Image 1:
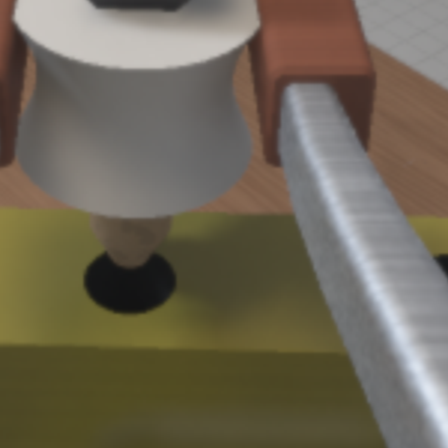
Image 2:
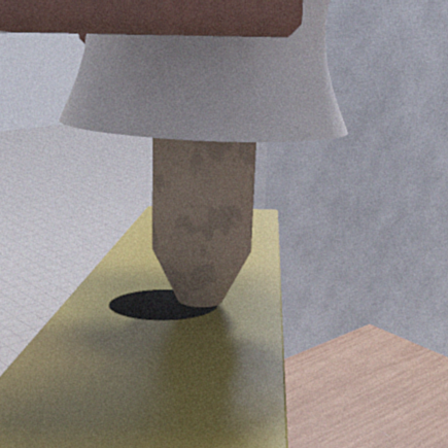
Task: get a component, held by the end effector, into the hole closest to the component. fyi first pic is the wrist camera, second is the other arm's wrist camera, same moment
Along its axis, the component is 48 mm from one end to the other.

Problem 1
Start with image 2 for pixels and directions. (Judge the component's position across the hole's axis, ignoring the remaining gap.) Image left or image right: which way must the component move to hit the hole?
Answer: Image left
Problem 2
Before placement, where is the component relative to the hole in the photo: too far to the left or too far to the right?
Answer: It's too far to the right.
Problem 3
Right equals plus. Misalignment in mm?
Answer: 3 mm
